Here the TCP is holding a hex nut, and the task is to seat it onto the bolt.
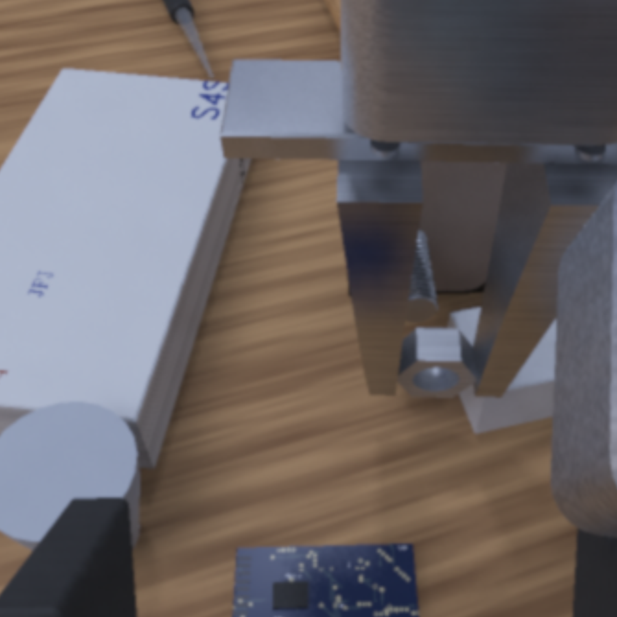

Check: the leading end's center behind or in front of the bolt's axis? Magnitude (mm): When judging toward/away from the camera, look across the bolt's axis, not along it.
0.7 mm behind

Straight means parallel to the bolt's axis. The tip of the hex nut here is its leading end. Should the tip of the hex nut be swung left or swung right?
It should be swung left.

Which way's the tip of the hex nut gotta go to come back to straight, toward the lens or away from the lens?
Away
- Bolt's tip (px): (417, 310)
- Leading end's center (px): (434, 347)
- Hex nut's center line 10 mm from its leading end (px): (435, 379)
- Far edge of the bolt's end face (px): (419, 322)
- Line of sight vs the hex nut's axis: 58°
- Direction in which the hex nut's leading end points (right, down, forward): [0.01, -0.81, 0.59]
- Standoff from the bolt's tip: 12.8 mm
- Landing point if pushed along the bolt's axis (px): (428, 310)
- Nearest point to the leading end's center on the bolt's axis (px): (422, 347)
